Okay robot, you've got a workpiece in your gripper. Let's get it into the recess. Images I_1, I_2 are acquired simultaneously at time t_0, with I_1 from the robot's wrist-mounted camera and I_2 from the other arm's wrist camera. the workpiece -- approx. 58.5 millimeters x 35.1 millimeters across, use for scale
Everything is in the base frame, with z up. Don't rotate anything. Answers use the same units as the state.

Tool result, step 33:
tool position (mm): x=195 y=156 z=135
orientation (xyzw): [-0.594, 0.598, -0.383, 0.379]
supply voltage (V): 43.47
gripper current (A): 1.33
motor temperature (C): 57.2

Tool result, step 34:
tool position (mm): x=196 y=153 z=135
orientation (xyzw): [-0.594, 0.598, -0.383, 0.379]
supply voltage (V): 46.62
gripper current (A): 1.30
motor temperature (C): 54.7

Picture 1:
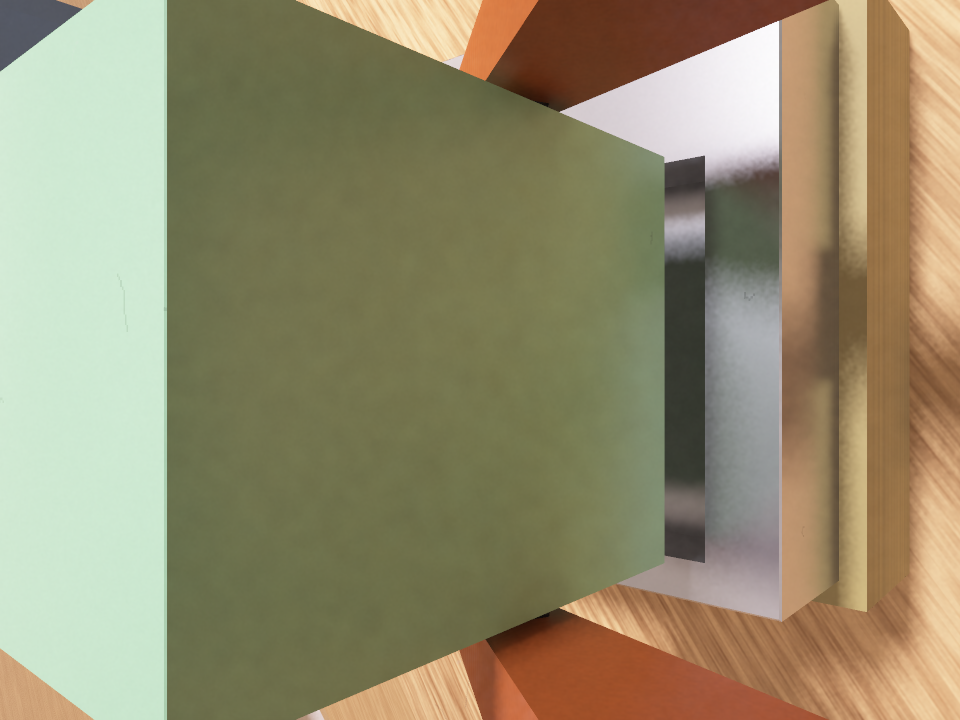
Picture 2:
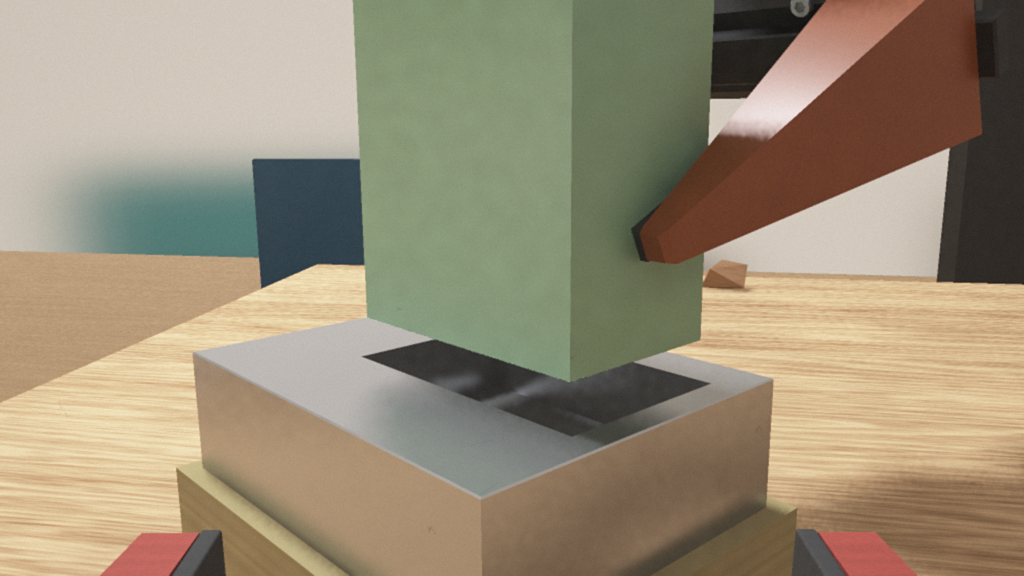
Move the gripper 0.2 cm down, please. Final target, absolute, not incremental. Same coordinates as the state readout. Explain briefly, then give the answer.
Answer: Now at x=196 y=153 z=135
Move by x=0 y=0 z=-2
x: 196 + 0 = 196
y: 153 + 0 = 153
z: 135 - 2 = 133
Answer: x=196 y=153 z=133
